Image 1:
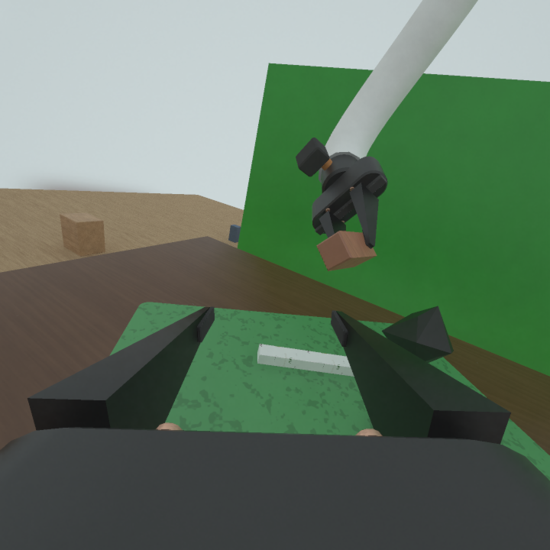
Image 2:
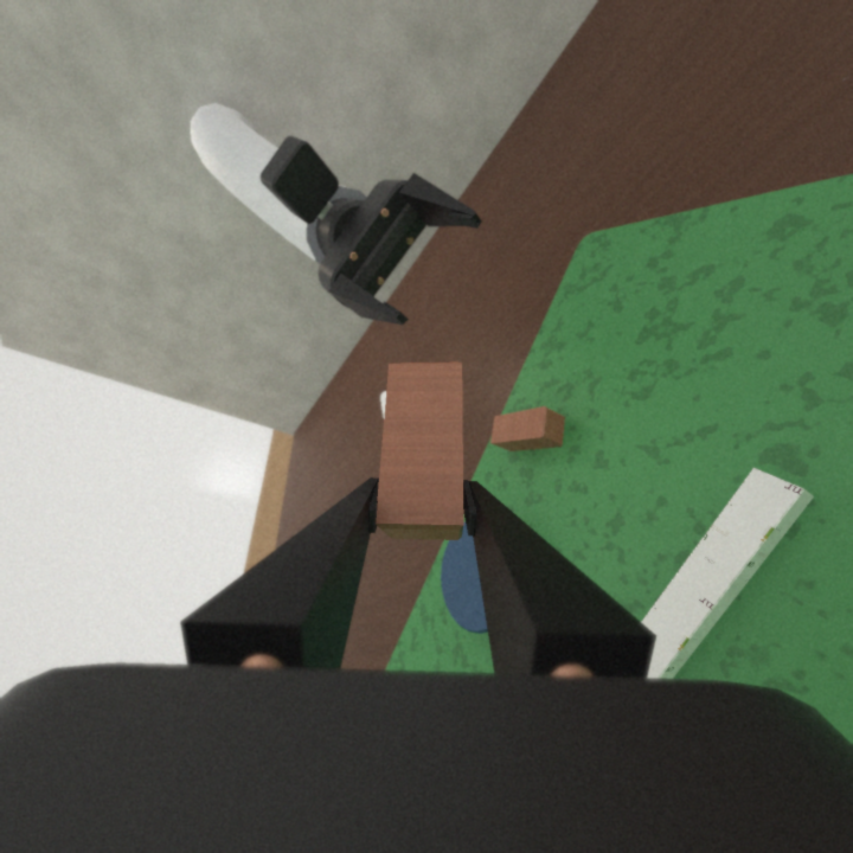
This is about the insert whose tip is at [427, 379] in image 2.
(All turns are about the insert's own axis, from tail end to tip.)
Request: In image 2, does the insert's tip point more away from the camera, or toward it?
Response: Away
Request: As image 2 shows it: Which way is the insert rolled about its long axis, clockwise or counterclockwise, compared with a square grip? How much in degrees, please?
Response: 5° counterclockwise
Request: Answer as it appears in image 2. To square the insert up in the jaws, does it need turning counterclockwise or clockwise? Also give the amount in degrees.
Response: 5° clockwise
